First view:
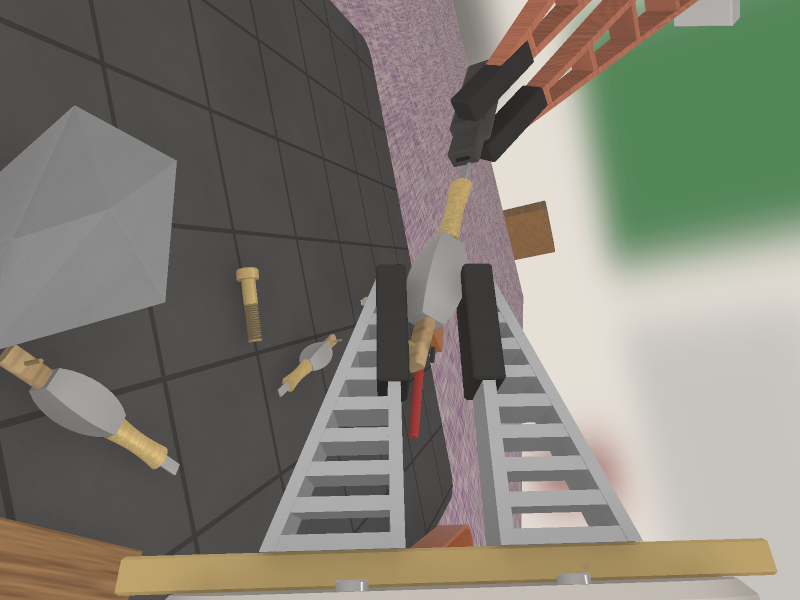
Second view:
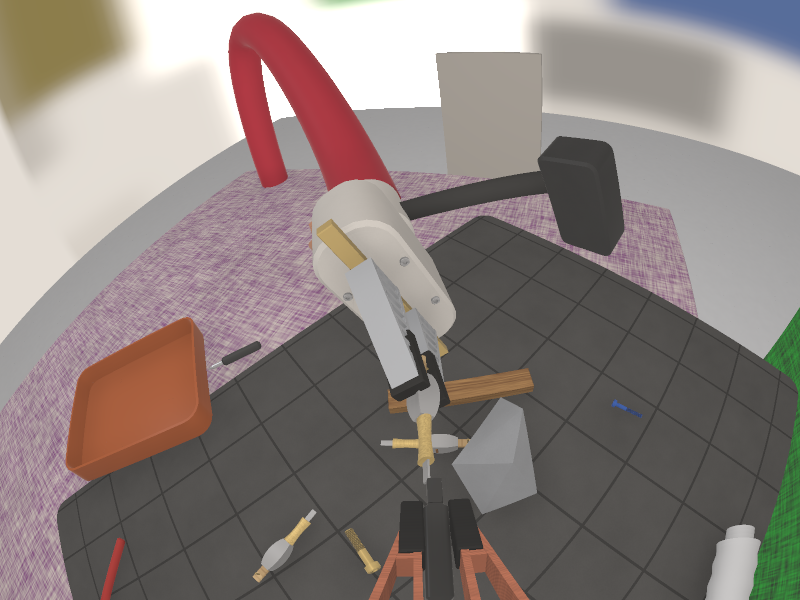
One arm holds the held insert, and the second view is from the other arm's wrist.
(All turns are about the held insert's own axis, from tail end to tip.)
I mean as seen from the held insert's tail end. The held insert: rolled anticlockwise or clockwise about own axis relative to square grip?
Clockwise
